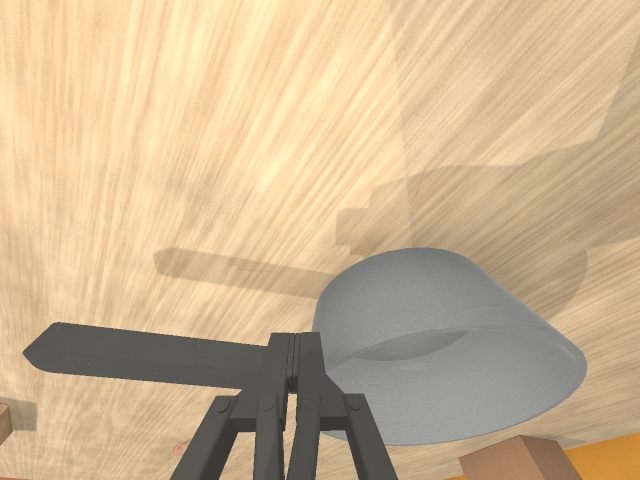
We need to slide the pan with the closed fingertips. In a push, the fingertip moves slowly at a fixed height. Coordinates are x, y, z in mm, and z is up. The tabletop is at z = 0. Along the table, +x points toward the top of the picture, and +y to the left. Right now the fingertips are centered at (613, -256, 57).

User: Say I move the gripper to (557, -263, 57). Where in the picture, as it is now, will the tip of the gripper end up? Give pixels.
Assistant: (313, 393)

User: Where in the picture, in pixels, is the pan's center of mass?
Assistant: (398, 340)

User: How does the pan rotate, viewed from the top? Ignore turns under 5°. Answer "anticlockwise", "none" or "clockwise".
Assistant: anticlockwise

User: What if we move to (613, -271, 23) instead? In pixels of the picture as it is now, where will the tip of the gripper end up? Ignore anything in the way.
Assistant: (326, 286)

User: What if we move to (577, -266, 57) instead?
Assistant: (318, 378)
